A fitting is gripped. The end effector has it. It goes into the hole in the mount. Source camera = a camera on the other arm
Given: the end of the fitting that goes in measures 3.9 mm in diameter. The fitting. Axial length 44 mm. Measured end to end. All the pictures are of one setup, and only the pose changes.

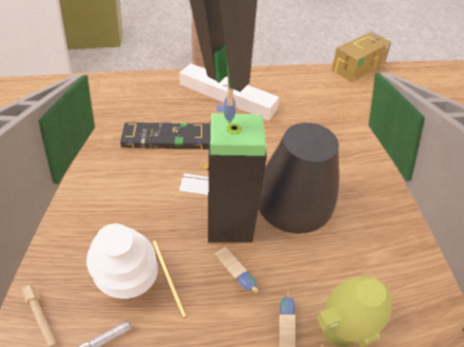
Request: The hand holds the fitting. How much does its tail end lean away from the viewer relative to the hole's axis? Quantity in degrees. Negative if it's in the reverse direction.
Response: -2
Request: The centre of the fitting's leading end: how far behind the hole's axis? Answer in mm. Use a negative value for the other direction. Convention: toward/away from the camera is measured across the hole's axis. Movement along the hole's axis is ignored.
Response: 2
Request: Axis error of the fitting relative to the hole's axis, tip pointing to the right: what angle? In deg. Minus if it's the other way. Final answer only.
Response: 1
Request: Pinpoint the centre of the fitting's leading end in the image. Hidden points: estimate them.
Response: (229, 122)

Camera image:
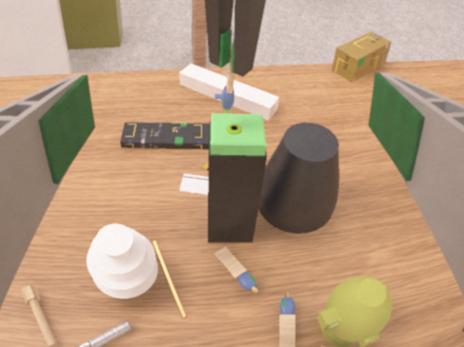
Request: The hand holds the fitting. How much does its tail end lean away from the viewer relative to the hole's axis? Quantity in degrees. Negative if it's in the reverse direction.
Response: 2
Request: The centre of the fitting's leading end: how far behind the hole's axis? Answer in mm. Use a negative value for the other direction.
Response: 3
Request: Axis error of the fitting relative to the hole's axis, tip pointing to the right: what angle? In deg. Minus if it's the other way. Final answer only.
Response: -4
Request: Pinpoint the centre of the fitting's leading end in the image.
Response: (225, 112)

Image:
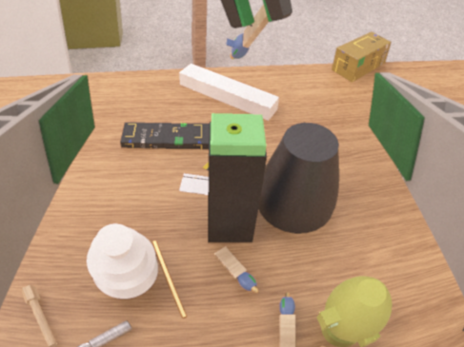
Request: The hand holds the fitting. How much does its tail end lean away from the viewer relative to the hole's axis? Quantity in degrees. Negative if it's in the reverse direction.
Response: -23
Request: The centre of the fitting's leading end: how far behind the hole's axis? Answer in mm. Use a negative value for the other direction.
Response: -1
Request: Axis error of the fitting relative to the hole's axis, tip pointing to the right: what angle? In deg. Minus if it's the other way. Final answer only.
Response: -21
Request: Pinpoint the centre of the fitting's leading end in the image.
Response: (232, 57)

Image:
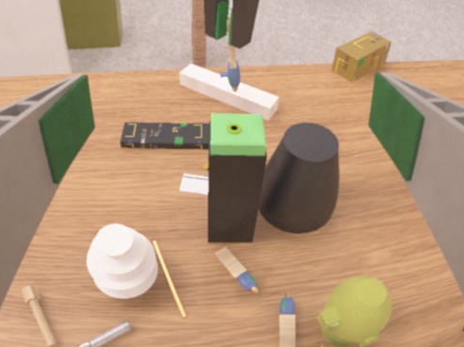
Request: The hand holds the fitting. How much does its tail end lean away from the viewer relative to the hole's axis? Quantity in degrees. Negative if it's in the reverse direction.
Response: 4
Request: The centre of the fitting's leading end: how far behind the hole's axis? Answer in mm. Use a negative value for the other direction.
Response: 3
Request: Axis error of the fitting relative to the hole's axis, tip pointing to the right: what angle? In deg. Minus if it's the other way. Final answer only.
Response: 7
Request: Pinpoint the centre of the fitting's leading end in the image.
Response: (235, 91)
